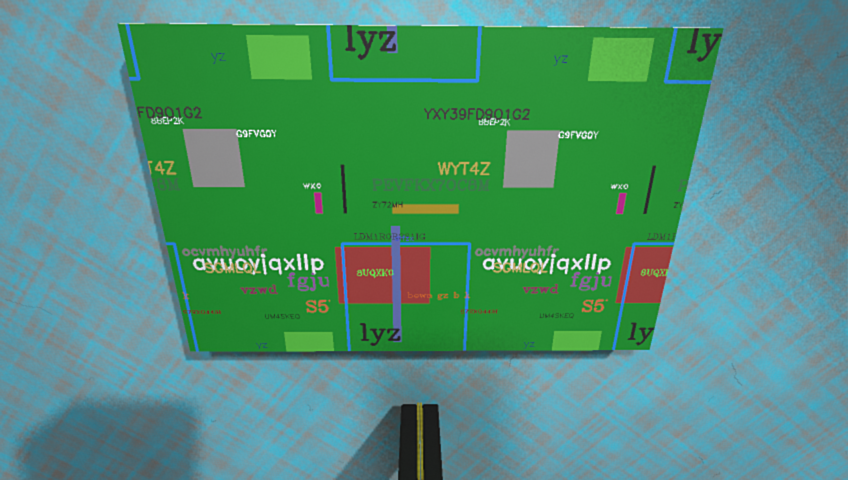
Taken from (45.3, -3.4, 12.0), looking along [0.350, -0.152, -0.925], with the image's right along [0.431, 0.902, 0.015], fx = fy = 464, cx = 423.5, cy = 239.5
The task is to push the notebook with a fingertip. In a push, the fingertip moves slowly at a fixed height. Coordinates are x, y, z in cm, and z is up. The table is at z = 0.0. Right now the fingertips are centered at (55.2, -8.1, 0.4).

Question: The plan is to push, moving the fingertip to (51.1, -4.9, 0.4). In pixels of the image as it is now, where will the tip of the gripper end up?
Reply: (456, 275)

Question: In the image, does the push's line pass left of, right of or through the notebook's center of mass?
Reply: Right of it

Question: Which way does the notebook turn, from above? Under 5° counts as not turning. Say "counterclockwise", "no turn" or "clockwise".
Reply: counterclockwise
